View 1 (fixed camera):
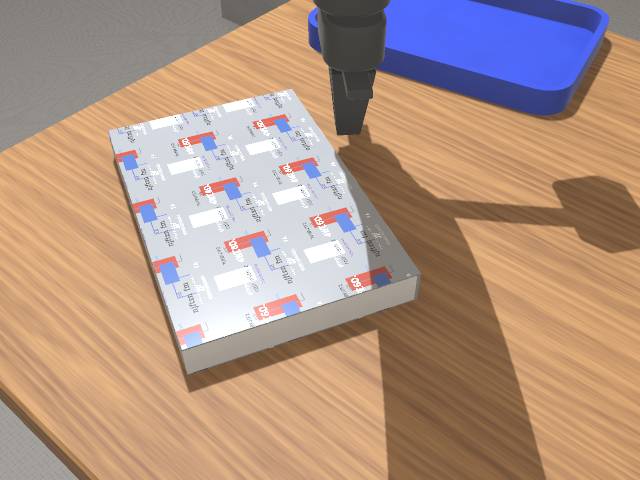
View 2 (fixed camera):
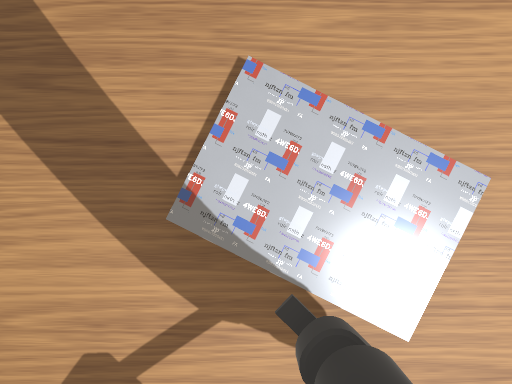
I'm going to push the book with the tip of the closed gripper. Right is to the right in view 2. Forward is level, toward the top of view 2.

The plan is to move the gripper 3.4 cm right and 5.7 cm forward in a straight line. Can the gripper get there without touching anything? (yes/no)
no
